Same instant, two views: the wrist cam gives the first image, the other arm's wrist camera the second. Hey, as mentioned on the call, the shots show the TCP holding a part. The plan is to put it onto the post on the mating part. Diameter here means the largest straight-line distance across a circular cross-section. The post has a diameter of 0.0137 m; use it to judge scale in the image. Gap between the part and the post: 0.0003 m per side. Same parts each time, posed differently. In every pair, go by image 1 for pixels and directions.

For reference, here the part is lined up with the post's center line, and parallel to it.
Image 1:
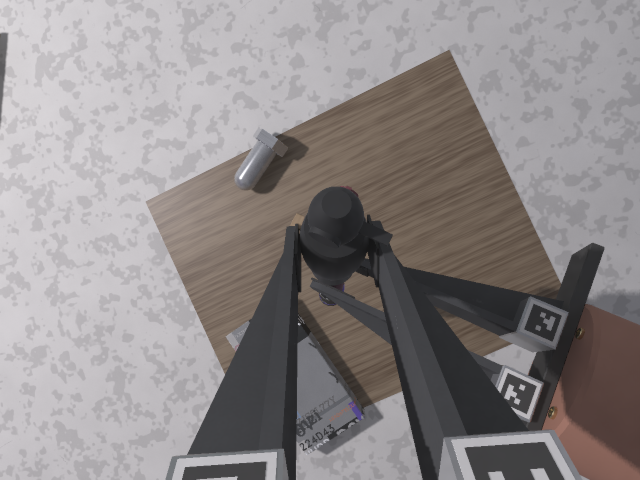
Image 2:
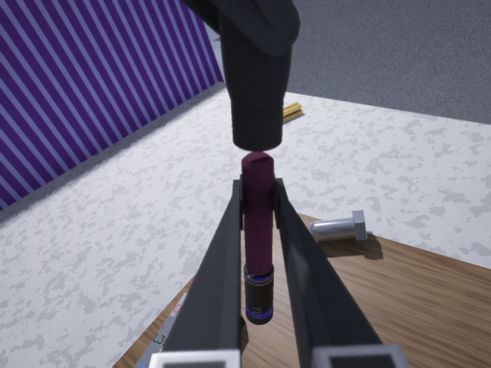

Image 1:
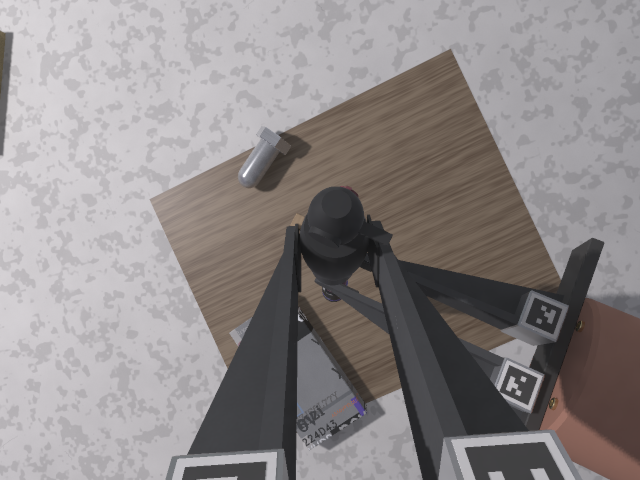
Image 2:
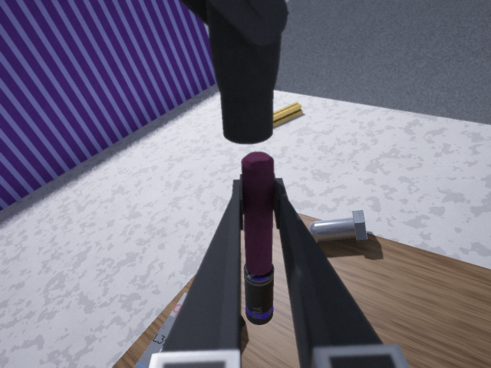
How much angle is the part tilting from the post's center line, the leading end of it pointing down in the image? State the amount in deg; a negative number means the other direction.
0

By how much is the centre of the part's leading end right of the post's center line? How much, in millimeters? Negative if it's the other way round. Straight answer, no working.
-2.1

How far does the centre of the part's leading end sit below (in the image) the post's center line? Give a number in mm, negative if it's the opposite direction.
3.0

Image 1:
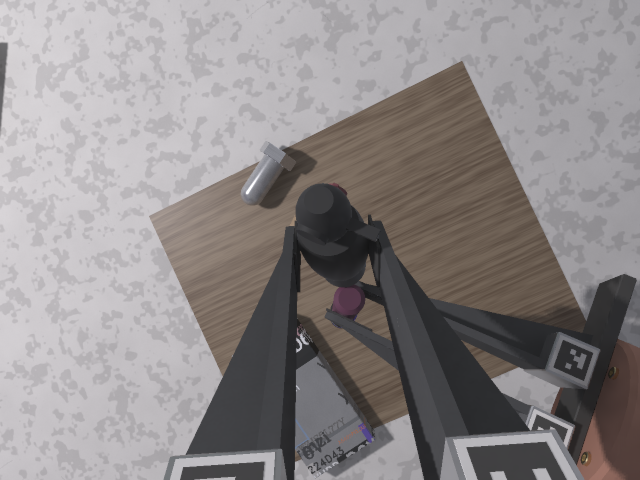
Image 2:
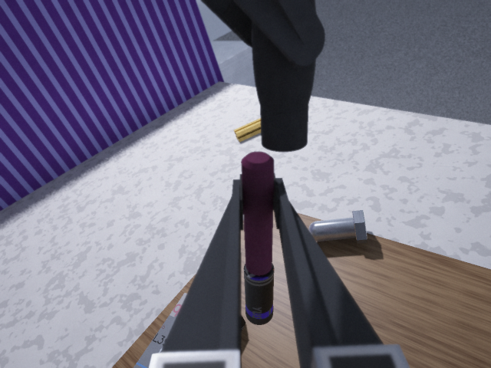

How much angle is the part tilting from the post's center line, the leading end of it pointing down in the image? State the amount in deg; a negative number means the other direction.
1

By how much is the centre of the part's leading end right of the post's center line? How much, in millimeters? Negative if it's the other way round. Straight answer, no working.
-2.7

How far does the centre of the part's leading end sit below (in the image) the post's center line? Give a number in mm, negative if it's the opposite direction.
-14.3
